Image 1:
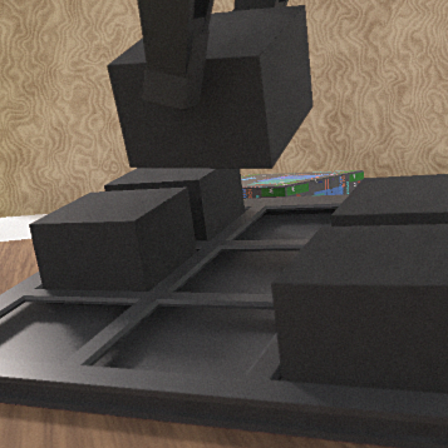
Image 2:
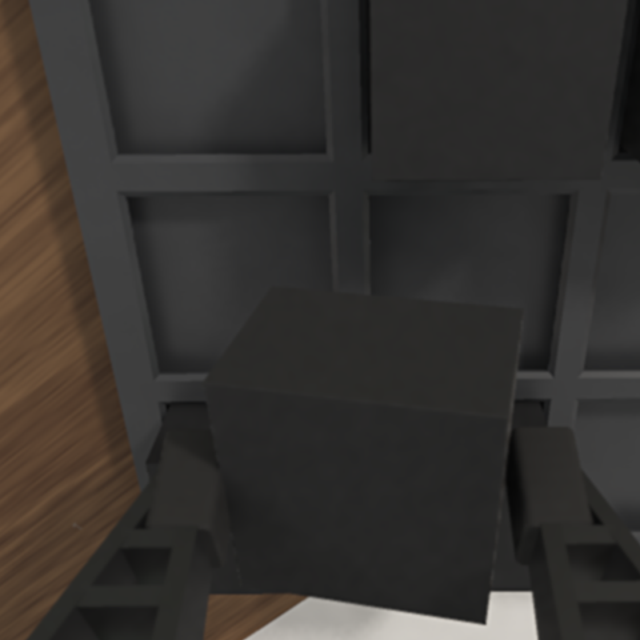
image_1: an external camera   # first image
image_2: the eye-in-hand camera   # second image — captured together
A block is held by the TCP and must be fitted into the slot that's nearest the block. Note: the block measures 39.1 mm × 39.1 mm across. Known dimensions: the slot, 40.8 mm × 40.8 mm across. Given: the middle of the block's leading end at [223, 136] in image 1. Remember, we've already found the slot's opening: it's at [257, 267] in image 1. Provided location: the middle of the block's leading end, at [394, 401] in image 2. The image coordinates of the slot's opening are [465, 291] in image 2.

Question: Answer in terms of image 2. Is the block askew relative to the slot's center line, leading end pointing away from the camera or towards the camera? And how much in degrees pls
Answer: 2° towards

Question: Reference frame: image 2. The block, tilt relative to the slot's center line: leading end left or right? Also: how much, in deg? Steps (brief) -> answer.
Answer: Leading end at [394, 401]
20 mm back along its center line: [368, 478]
If it were straight, that would be at [397, 472]
The difference has a component of 30.5 px left
At about 6.8 px/mm, that's 30.5 / 6.8 = 4.5 mm
Its tail end leans asin(4.5 / 20) = 13° that way, so its leading end points right
So: 13° right

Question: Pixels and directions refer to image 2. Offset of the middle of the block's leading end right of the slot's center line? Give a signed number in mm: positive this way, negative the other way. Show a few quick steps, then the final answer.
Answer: Leading end at [394, 401], slot at [465, 291]
Gap along the axis ≈ 43.7 mm
Pushed straight in, it lands at [391, 296]
Its miss has a component of 74.1 px left
Scale that way ≈ 4.66 px/mm
Offset = 74.1 / 4.66 = 15.9 mm
So: -15.9
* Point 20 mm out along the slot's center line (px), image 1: [250, 204]
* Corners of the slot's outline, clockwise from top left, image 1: [170, 290], [221, 246], [339, 245], [303, 293]
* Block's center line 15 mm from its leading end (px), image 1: [216, 83]
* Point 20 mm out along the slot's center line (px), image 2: [475, 332]
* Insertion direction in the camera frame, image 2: [-0.01, -0.55, 0.84]
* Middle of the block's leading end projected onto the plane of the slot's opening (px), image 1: [242, 286]

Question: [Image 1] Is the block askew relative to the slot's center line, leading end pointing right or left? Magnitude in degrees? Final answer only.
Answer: 1° right
